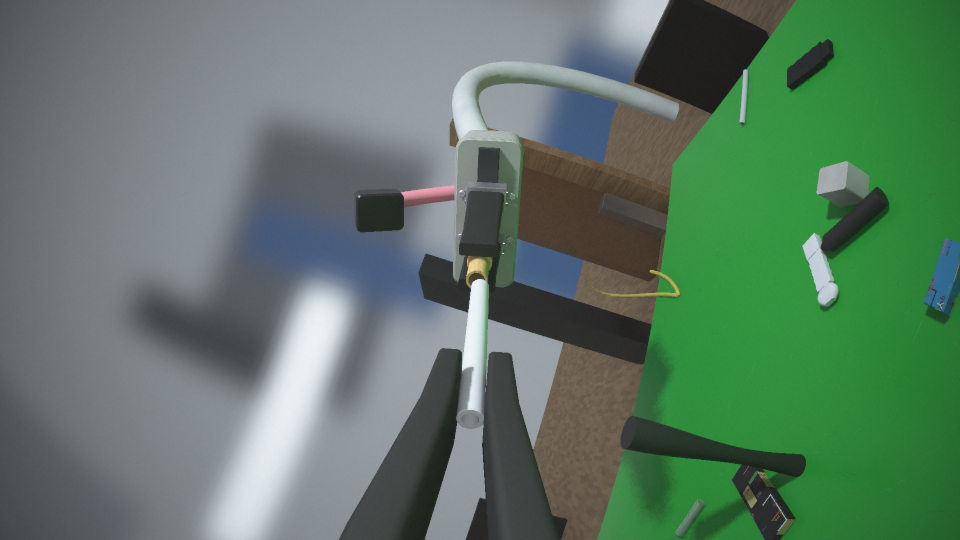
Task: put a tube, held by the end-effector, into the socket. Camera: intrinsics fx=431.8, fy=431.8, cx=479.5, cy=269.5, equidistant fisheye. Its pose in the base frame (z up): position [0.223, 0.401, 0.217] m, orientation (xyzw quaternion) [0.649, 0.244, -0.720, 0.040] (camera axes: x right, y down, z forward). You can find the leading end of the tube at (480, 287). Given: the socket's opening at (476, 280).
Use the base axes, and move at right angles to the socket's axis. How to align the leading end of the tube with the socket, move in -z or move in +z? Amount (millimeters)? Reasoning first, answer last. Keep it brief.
Move right ≈ -2.1 mm, along [-0.10, 0.13, -0.99]
Move away from the camera ≈ 9.2 mm, along [-0.01, -0.99, -0.13]
z: -2.1 × -0.99 + 9.2 × -0.13 = 0.9 mm
So: +z, 0.9 mm

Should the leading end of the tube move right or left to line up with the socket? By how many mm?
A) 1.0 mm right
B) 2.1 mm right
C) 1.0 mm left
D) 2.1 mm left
D

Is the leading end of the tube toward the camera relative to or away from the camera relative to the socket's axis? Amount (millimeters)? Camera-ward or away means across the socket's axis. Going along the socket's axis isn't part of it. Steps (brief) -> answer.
Leading end at (480, 287), socket at (476, 280)
Gap along the axis ≈ 25.9 mm
Pushed straight in, it lands at (483, 264)
Its miss has a component of 16.6 px toward the camera
Scale that way ≈ 1.8 px/mm
Offset = 16.6 / 1.8 = 9.2 mm
So: toward, 9.2 mm

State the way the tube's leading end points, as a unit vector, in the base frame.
[-0.99, -0.01, 0.12]

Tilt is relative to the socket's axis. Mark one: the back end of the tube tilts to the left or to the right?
right

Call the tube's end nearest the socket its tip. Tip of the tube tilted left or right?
Left

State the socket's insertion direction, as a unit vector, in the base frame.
[-1.00, 0.00, 0.10]

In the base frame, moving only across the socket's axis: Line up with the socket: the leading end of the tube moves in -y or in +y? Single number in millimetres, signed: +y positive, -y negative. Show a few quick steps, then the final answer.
Move right ≈ -2.1 mm, along [-0.10, 0.13, -0.99]
Move away from the camera ≈ 9.2 mm, along [-0.01, -0.99, -0.13]
y: -2.1 × 0.13 + 9.2 × -0.99 = -9.4 mm
So: -9.4
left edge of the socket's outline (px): (468, 279)
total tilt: 2°
